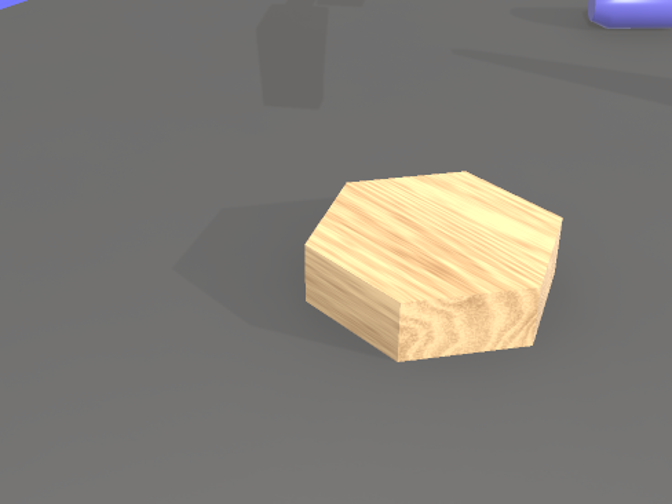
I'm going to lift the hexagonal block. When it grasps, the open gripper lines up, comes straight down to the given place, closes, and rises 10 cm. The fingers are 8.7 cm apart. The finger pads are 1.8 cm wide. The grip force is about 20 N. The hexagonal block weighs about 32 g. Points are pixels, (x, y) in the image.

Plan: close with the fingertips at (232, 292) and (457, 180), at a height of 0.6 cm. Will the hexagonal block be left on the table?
Yes
